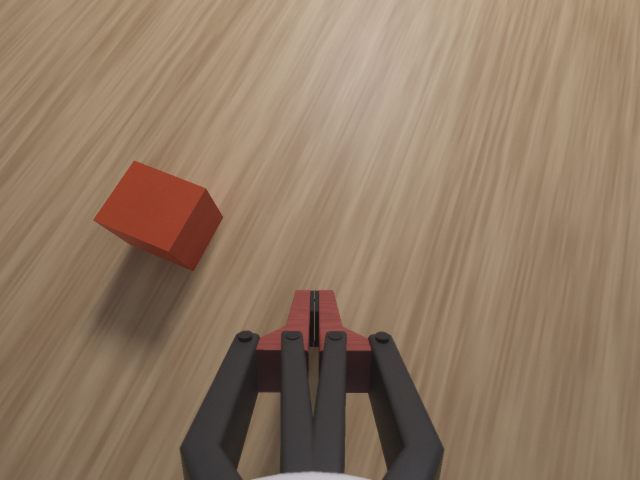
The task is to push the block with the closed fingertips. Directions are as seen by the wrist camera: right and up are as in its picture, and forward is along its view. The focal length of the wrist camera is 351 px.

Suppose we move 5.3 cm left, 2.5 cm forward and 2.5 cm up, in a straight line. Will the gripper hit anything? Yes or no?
Yes
